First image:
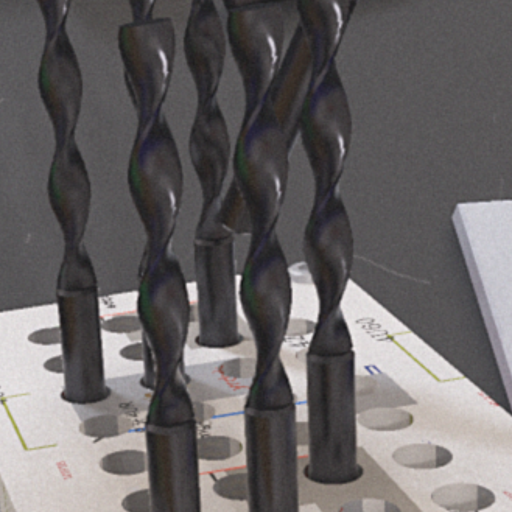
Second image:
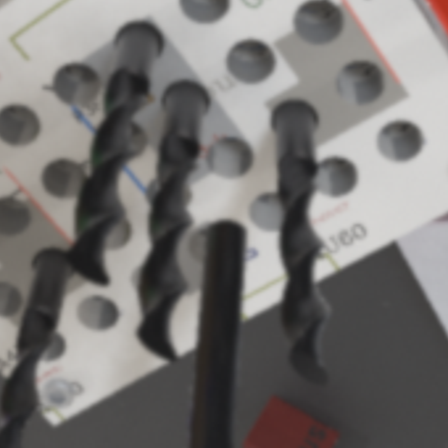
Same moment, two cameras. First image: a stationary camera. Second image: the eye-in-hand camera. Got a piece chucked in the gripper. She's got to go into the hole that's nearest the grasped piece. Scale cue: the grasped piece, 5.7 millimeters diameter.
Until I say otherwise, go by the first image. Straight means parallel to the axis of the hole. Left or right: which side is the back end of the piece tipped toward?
Right
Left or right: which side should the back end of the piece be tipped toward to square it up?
Left
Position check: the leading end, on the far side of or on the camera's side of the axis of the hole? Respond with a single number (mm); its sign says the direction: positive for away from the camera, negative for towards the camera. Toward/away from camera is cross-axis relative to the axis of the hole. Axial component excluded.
0
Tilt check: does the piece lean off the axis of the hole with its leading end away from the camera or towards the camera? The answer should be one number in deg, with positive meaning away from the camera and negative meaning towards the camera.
10.5
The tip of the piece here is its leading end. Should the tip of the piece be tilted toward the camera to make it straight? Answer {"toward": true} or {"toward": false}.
{"toward": true}
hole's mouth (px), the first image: x=243, y=367
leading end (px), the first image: x=236, y=225
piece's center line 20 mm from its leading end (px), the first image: x=292, y=94
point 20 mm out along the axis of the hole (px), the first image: x=237, y=230
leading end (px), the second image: x=227, y=228
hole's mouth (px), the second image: x=230, y=158
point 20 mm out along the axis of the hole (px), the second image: x=227, y=226
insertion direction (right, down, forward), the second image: [0.01, -0.70, 0.71]
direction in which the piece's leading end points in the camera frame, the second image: [0.06, -0.93, 0.35]
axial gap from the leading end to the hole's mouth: 21 mm
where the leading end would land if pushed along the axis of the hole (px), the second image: x=230, y=156
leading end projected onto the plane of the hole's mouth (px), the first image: x=242, y=367
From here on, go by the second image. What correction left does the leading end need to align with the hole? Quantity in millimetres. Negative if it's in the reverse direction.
0
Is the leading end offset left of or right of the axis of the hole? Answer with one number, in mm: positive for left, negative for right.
0
